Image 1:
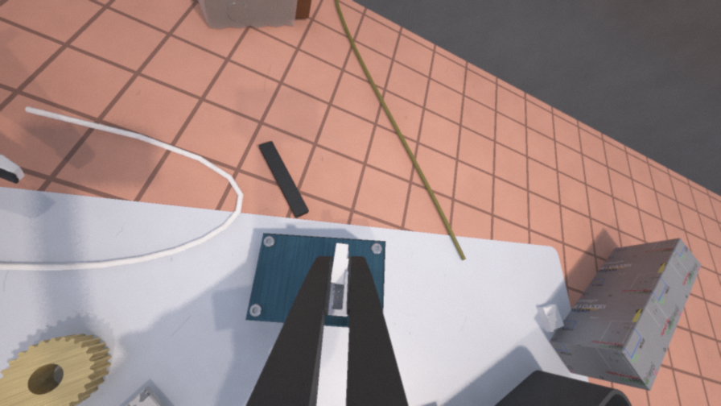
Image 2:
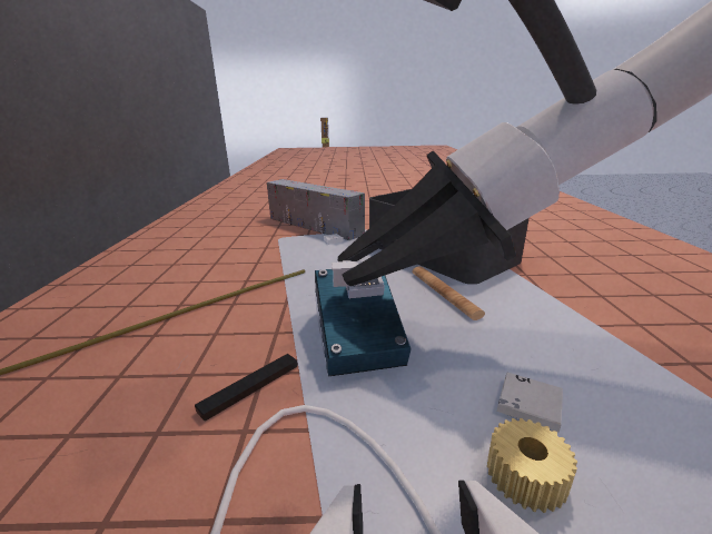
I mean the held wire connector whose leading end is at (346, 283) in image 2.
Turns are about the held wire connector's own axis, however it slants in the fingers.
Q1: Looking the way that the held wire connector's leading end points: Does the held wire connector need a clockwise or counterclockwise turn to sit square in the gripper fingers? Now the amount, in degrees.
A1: Counterclockwise, 7°
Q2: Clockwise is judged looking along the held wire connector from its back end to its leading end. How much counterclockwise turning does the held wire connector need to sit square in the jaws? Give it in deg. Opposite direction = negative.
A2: +7
